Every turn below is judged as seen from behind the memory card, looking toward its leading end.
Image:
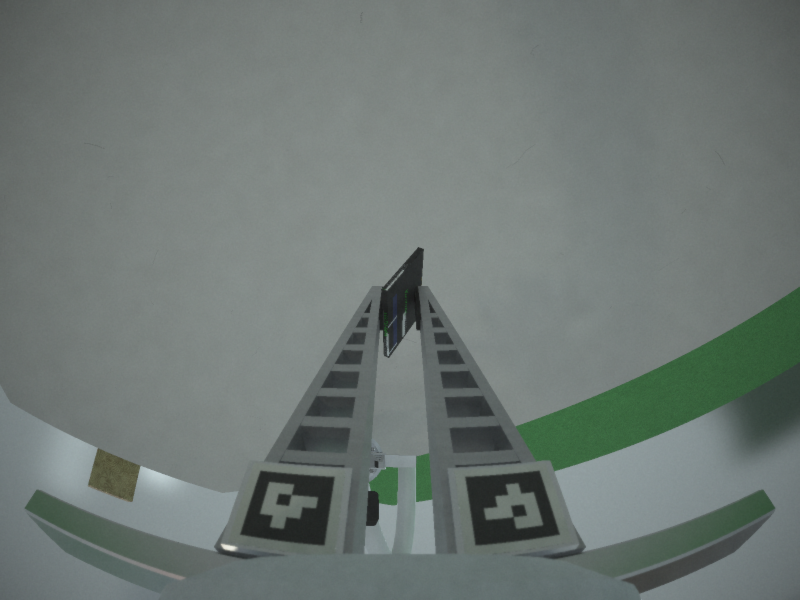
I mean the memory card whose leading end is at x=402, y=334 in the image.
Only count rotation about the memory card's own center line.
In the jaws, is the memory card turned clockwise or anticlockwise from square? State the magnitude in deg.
clockwise, 29°
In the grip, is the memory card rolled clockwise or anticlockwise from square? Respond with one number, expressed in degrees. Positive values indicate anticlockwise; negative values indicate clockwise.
-29
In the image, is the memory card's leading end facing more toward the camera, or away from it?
away
